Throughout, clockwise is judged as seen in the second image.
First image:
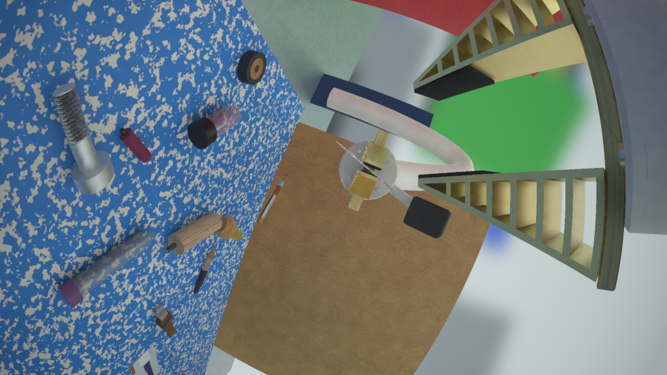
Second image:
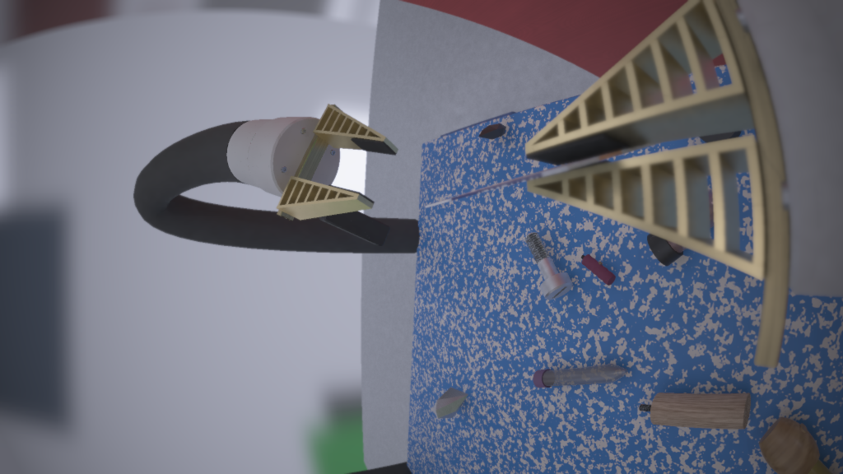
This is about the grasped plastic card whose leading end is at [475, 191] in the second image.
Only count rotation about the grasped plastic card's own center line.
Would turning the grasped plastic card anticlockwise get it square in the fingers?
No
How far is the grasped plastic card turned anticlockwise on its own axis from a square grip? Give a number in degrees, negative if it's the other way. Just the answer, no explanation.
19
